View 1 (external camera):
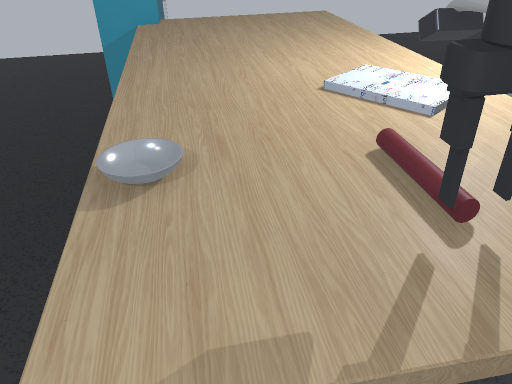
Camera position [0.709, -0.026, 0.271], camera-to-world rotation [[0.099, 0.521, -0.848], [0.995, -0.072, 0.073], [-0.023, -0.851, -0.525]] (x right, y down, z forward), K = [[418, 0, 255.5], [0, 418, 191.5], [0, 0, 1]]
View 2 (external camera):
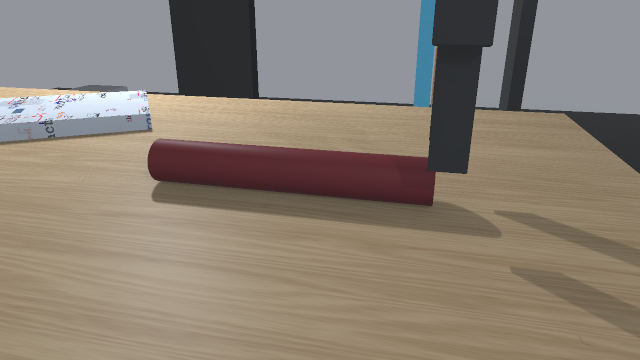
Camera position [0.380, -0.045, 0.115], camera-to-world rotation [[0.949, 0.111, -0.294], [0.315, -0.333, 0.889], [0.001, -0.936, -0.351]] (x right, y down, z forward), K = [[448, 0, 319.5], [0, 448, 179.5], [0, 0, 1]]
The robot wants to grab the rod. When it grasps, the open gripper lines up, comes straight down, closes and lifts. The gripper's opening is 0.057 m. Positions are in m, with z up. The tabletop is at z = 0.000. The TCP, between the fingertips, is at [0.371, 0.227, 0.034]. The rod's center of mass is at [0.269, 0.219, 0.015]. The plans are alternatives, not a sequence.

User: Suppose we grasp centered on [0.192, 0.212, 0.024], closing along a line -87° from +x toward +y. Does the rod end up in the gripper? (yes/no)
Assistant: no

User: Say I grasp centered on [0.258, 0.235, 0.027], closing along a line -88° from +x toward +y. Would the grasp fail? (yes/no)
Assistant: yes

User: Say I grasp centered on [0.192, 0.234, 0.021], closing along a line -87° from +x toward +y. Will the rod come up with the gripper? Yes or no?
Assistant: No
